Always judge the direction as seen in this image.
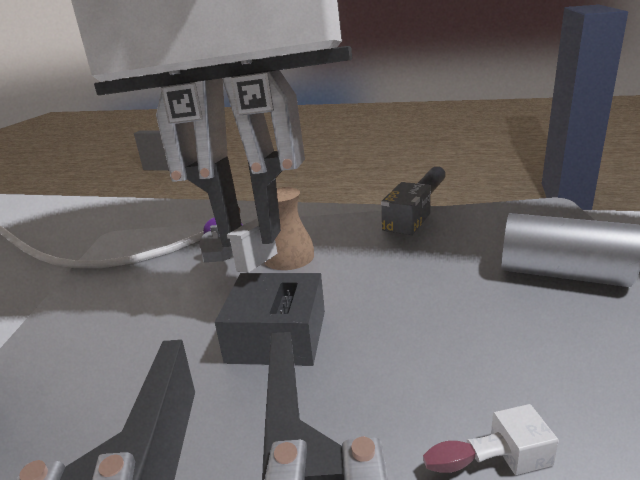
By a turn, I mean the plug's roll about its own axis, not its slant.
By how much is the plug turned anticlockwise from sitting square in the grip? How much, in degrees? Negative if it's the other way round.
-21.0
